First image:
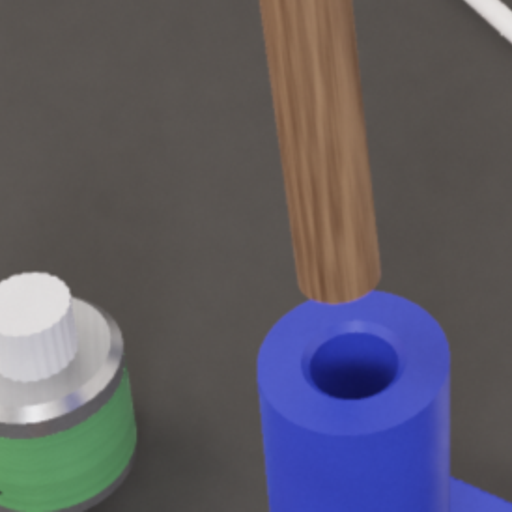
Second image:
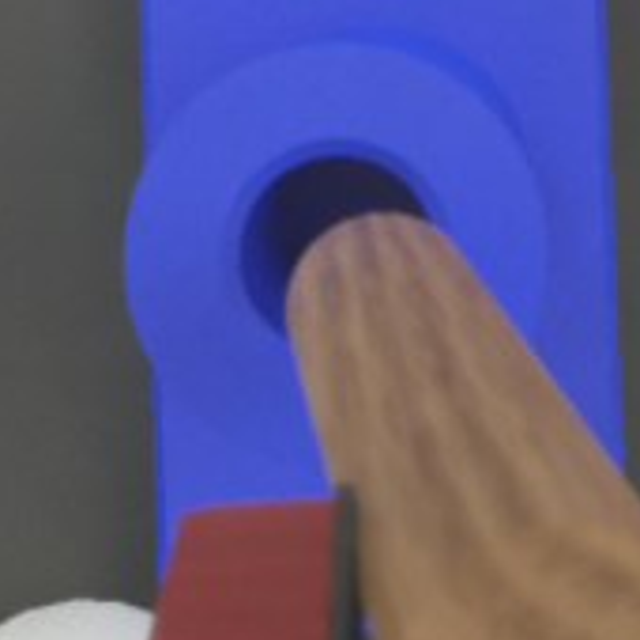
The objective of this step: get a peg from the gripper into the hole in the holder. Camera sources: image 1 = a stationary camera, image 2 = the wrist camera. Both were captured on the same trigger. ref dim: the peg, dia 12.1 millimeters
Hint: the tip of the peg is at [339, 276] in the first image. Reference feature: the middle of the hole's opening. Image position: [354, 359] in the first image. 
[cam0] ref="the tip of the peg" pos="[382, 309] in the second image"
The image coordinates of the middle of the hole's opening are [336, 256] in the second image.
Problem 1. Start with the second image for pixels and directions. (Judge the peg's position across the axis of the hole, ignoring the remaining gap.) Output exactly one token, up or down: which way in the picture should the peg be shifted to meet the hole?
up
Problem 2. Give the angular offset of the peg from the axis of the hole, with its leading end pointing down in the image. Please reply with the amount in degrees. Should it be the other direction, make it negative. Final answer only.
-3
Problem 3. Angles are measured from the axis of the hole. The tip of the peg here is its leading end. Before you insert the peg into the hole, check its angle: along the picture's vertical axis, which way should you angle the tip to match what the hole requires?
Down
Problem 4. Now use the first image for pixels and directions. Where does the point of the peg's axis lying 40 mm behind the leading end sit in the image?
[311, 48]
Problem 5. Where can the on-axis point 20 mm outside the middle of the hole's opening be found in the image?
[349, 264]
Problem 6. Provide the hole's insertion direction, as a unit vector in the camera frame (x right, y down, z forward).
[-0.05, 0.81, 0.58]
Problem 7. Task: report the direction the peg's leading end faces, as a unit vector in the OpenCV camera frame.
[0.02, 0.86, 0.50]
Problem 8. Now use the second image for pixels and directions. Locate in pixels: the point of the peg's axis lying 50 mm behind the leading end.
[459, 469]
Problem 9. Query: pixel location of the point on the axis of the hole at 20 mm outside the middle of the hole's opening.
[321, 284]
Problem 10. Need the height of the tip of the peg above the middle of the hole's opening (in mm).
13.8 mm
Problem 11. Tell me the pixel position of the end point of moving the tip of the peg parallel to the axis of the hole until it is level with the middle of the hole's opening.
[389, 288]
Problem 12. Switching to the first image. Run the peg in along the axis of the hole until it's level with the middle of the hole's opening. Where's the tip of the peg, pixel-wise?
[342, 341]
